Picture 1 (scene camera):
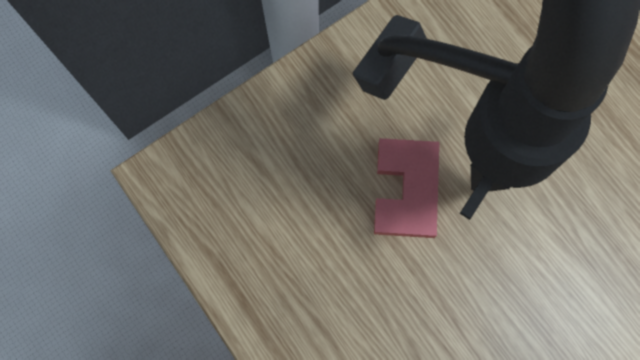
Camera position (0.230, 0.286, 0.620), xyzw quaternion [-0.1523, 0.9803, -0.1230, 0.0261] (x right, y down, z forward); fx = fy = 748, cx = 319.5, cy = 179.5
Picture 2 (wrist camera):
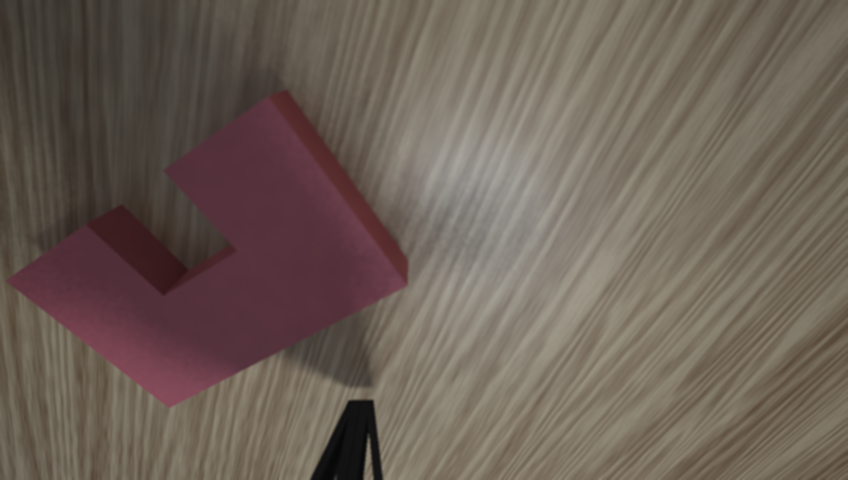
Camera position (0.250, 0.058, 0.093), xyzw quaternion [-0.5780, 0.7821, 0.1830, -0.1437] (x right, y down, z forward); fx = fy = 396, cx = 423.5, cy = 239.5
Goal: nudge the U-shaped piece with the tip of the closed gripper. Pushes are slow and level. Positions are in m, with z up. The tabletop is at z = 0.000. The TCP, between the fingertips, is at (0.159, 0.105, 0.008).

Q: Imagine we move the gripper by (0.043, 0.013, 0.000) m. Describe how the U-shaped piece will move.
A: It slides along with almost no turn.
